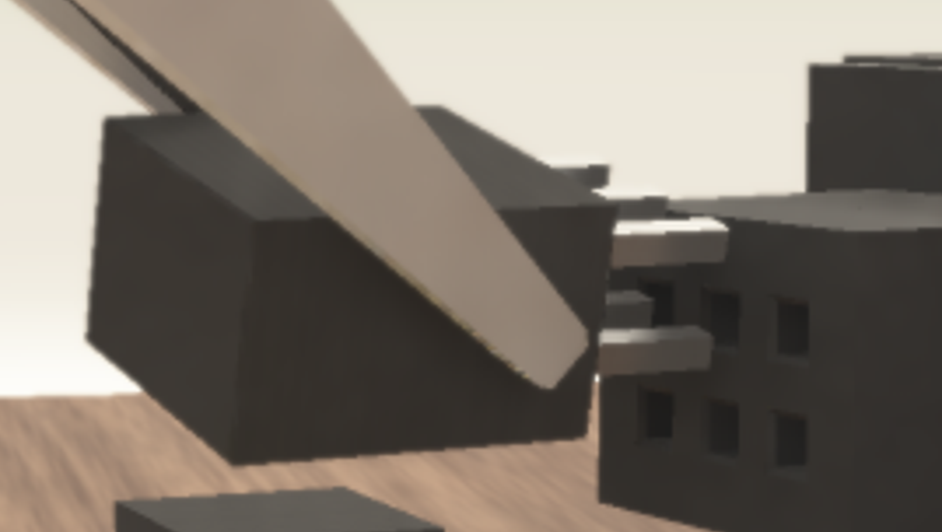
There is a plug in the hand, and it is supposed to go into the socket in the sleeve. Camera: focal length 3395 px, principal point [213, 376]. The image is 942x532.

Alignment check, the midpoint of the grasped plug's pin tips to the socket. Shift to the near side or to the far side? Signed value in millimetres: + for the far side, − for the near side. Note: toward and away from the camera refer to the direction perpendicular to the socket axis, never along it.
-5.3
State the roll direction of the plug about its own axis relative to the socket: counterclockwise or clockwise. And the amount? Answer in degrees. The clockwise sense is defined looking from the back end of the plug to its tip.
13.2° clockwise
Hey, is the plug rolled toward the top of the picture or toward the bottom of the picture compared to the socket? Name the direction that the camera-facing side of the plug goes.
Down
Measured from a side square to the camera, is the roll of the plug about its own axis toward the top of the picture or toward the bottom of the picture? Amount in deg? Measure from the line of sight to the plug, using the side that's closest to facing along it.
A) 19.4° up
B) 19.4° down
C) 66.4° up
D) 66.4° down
B
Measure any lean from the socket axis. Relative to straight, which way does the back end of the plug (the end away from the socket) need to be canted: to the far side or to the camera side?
Camera side
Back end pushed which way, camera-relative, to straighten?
Toward the camera.
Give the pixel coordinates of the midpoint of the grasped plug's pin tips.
[650, 259]
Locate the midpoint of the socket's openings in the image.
[719, 375]
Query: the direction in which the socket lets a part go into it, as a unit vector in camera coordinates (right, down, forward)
[0.89, -0.06, 0.46]
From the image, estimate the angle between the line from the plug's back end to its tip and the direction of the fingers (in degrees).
40.6
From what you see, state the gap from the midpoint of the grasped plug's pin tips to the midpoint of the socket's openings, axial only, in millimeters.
1.6
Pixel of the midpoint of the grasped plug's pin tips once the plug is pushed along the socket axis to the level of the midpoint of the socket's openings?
[668, 258]
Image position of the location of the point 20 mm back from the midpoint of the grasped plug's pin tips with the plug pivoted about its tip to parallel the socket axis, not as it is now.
[413, 272]
